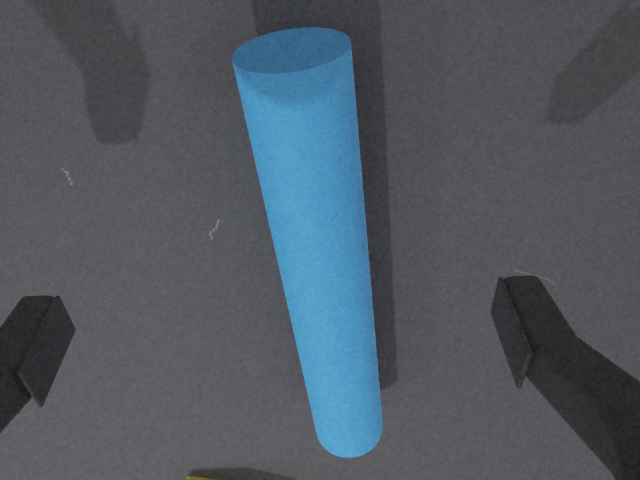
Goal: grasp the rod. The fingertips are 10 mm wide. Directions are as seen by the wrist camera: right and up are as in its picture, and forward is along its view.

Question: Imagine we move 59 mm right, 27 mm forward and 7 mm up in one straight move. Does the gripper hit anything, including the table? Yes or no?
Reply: Yes

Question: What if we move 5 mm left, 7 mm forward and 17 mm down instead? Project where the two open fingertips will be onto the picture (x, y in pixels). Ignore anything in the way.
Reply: [58, 385] and [458, 370]
